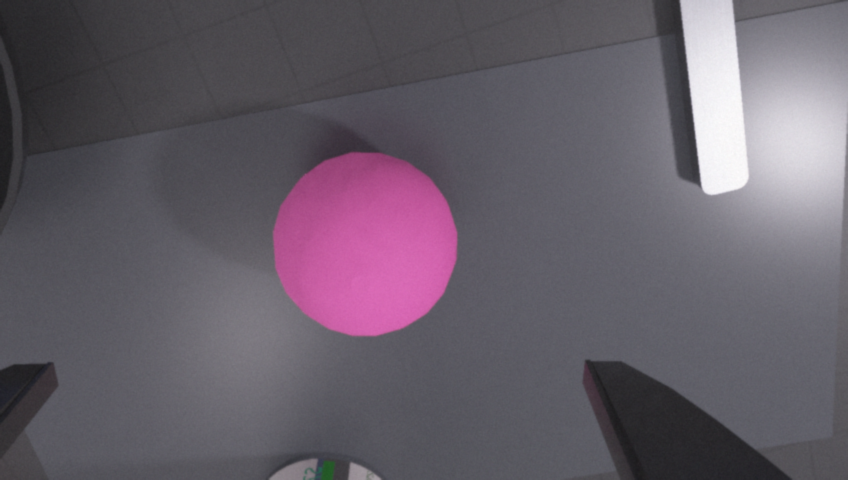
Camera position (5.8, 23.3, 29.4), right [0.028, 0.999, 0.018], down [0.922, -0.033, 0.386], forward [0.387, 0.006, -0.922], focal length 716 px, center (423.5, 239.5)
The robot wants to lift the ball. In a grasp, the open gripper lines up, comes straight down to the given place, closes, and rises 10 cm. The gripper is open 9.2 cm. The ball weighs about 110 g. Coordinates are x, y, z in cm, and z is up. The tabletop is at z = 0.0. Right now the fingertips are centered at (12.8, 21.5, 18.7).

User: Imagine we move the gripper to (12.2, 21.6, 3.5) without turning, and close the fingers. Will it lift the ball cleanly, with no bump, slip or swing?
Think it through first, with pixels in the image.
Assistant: Open fingertips: (244, 129) and (494, 129)
Their height above the table: 3.5 cm
Way in: clear.
Between the pads: nothing. They close 0.8 cm to the side of it.
Answer: No
